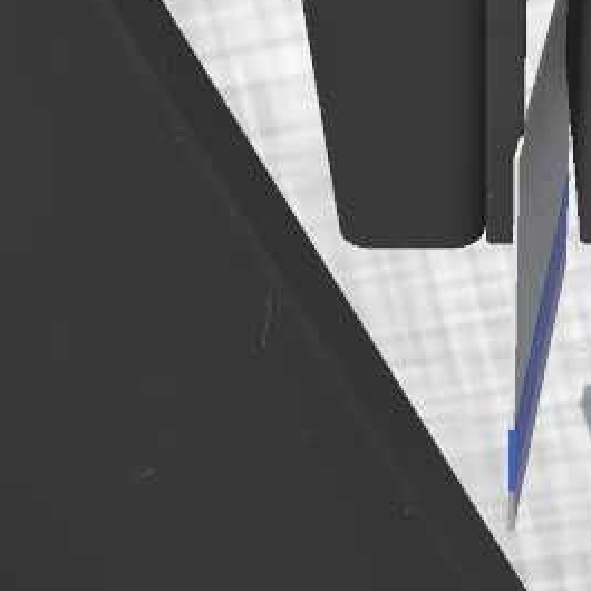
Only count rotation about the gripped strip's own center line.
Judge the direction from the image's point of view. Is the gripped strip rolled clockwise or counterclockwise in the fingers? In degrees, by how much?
clockwise, 10°

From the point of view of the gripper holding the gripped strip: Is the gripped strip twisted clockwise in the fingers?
yes
